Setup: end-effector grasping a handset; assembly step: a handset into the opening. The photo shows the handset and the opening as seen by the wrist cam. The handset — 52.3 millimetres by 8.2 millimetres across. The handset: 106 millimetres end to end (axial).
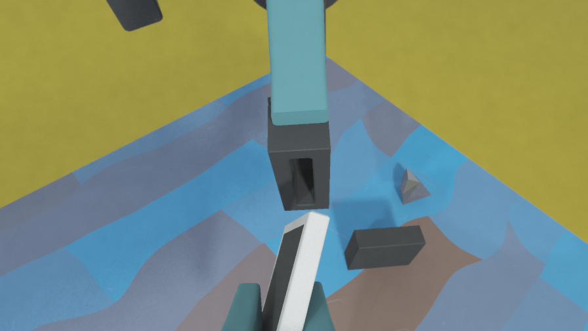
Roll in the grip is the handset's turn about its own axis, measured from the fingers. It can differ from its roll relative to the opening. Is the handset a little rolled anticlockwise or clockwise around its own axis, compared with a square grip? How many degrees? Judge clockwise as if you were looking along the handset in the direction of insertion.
Clockwise, 12.9 degrees
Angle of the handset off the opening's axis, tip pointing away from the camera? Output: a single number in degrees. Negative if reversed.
-7.7
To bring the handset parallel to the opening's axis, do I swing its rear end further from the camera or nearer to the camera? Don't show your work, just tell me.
Nearer
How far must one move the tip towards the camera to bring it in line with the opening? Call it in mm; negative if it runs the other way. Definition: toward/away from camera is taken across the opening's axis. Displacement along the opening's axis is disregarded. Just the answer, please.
-4.4
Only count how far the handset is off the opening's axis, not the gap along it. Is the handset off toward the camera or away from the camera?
toward the camera
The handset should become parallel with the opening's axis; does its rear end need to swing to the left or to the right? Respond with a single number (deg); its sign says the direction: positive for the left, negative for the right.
-16.9
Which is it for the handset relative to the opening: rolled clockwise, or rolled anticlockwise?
Clockwise
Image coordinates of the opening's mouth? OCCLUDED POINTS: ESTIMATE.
(303, 185)
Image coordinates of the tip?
(304, 221)
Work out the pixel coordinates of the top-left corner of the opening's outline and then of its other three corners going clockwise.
(288, 159), (312, 158), (315, 204), (296, 205)
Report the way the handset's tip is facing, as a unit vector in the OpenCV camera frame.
[0.26, -0.92, 0.30]
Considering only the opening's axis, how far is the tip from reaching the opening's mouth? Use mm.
19.0 mm
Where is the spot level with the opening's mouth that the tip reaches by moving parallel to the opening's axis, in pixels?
(303, 181)
